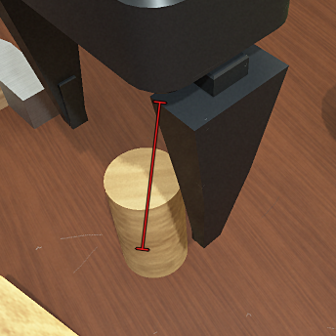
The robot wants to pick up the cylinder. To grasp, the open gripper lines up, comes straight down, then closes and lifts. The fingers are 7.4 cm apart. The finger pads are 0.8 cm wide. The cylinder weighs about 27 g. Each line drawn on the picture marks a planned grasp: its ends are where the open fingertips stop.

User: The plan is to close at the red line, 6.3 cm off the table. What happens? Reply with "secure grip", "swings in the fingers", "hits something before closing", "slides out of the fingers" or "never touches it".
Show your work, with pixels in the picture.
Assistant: Open fingertips: (142, 249) and (159, 102)
Way in: clear.
Between the pads: nothing. They close 0.5 cm short of it.
Answer: never touches it
